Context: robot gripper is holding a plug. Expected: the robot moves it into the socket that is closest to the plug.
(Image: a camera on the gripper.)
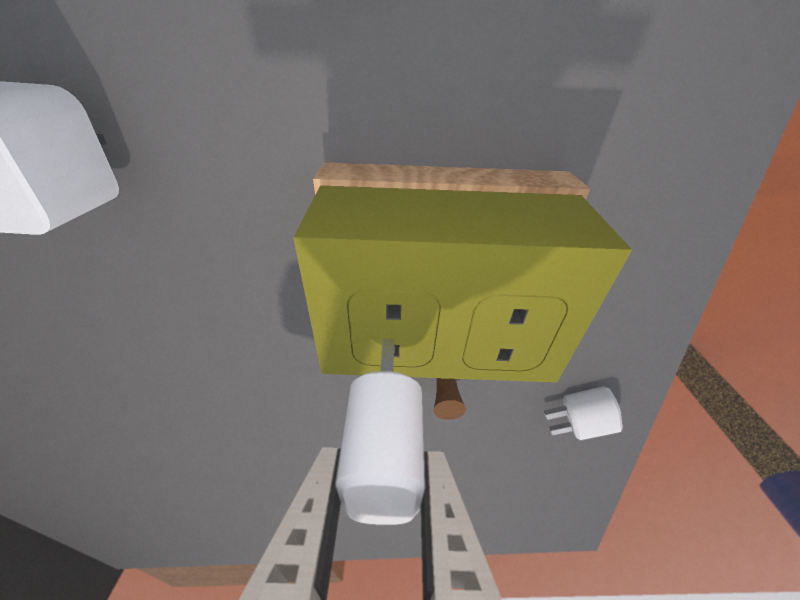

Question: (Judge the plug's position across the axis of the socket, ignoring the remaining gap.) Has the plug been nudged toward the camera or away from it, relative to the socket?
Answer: Away from it
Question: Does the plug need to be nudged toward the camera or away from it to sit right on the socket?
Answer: Toward it
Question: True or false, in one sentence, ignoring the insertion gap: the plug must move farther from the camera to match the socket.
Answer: False, it must not move farther from the camera.
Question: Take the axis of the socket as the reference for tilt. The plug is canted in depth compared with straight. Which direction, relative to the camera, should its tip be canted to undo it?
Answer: Away from the camera
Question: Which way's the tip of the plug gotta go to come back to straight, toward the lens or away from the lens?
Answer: Away
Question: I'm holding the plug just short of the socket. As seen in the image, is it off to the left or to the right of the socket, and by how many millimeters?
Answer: To the left, 1.1 mm
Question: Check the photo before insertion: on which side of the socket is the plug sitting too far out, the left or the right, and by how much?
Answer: The left, 1.1 mm
